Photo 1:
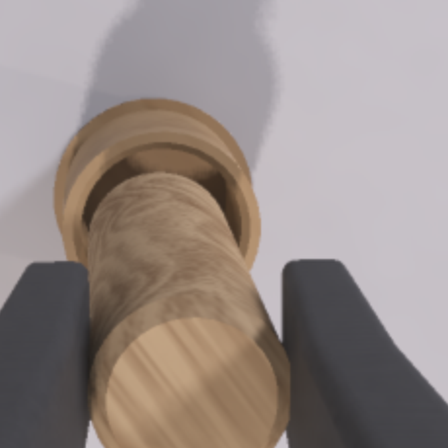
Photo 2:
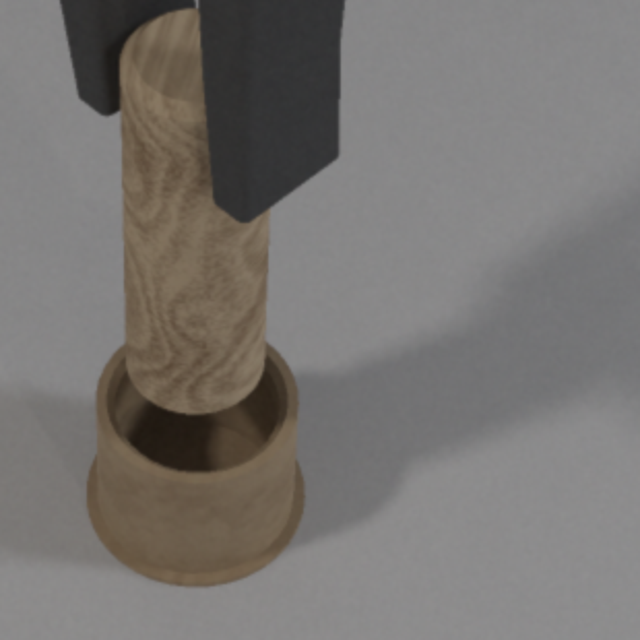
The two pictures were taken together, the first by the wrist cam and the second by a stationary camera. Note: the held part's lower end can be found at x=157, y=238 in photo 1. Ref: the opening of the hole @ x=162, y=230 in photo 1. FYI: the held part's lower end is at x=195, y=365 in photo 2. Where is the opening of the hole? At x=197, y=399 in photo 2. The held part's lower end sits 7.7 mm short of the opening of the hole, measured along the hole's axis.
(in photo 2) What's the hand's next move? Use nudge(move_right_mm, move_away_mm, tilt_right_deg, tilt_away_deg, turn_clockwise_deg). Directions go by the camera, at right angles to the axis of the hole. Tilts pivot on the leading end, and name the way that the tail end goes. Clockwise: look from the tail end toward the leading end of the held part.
nudge(0.5, -1.1, 0, 0, 0)
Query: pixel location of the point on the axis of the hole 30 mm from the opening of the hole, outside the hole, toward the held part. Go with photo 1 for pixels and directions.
x=174, y=277
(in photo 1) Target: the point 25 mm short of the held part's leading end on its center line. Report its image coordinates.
x=166, y=279
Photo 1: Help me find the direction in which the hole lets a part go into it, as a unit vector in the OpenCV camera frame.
[-0.06, -0.19, 0.98]
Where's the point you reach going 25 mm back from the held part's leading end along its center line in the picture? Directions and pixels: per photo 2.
x=195, y=268
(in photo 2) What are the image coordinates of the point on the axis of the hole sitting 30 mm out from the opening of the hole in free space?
x=199, y=285
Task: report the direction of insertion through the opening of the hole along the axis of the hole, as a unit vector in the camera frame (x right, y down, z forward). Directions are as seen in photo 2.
[-0.01, 0.65, 0.76]
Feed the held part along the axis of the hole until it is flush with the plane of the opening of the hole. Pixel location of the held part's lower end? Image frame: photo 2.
x=194, y=393
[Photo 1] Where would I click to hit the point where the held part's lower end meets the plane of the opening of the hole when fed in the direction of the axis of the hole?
x=155, y=227
